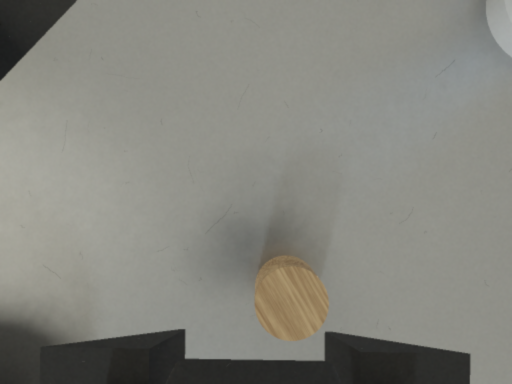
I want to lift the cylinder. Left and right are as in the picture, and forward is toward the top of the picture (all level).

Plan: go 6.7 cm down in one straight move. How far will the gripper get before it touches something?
About 5.5 cm
